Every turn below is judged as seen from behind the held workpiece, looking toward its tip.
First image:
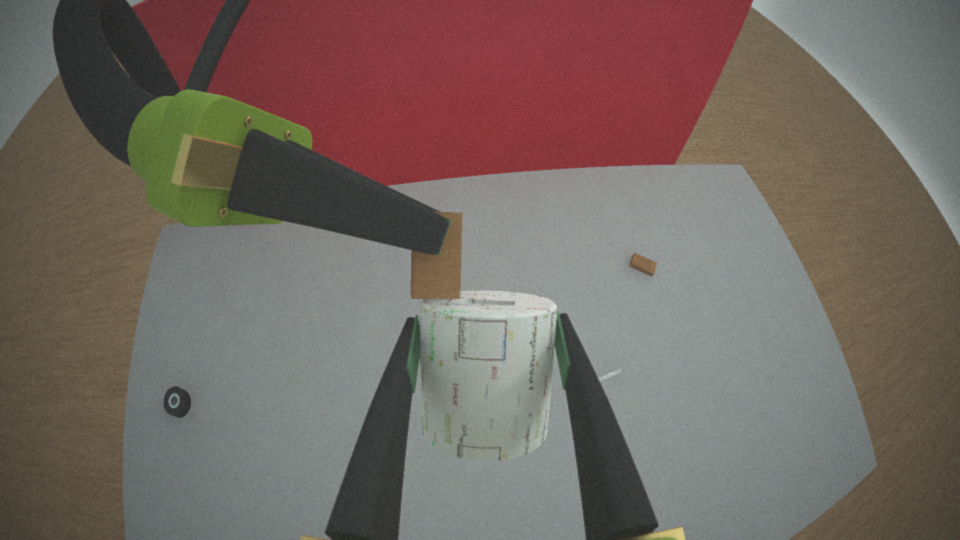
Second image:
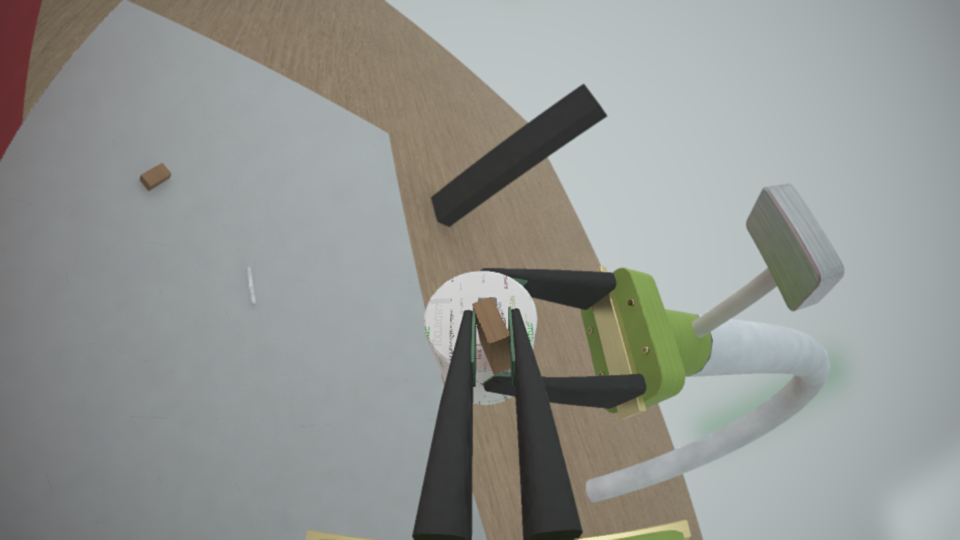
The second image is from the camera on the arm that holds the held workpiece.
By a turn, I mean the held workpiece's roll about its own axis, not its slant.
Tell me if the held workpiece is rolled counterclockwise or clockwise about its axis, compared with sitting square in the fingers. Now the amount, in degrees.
20° counterclockwise
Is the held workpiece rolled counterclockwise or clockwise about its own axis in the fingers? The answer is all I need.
Counterclockwise
